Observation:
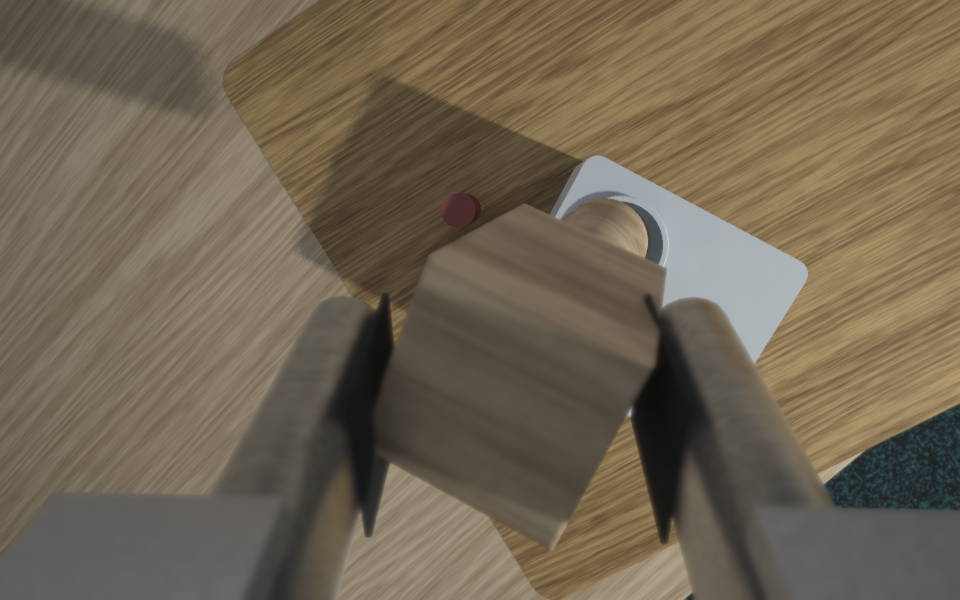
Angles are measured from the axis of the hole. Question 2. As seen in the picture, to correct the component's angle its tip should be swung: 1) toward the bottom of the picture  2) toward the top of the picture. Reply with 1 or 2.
1

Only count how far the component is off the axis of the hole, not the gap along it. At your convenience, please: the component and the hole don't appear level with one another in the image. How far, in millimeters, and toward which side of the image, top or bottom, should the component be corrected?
Toward the bottom, 4 mm

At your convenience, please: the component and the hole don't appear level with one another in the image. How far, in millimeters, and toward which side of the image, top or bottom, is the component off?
Toward the top, 4 mm

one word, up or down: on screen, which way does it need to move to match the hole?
down

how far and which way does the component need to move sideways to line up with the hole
10 mm right

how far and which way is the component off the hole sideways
10 mm left

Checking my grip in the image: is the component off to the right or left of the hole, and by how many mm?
Left, 10 mm

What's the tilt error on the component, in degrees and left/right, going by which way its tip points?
12.9° right

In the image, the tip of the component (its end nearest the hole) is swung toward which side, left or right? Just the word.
right
